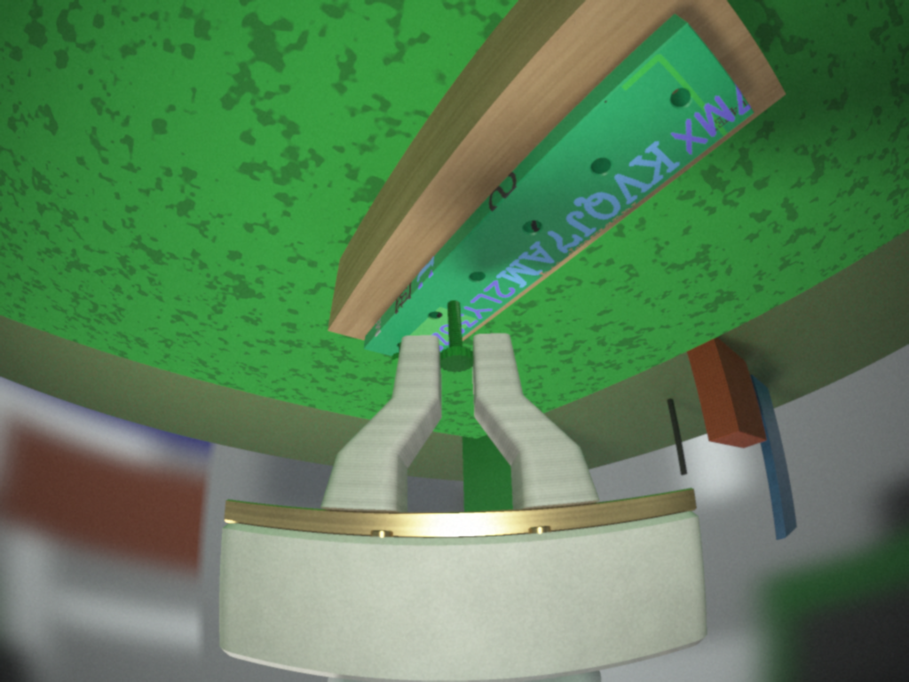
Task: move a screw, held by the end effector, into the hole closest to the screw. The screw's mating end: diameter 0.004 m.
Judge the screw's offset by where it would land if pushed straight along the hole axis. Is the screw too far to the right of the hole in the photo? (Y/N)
N
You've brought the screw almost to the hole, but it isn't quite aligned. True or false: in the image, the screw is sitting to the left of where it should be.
True
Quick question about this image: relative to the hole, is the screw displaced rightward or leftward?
It's displaced leftward.
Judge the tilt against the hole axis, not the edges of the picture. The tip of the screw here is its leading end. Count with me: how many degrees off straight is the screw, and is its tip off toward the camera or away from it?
4 degrees, away from the camera.
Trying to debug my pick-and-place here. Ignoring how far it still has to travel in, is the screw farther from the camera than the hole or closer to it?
Closer
